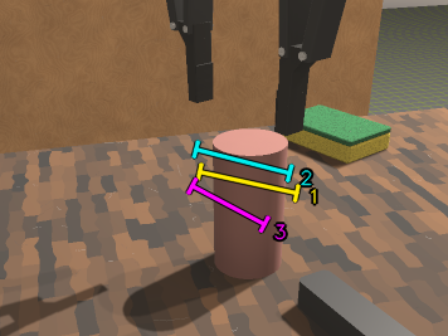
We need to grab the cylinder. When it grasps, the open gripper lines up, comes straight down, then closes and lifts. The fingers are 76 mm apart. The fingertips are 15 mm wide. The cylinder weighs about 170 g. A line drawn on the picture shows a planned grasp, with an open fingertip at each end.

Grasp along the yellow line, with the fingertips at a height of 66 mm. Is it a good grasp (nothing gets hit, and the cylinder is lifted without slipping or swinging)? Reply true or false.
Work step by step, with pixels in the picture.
Open fingertips: (199, 171) and (296, 193)
Way in: clear.
The fingers overlap it by 29 mm from their tips.
Width at the pads: 50 mm
Once gripped, the pads press on it head-on.
Weight: about 170 g
Center of mass: (248, 204), 2 mm horizontally from the middle of where it's gripped
The pads can hold that.
Answer: true
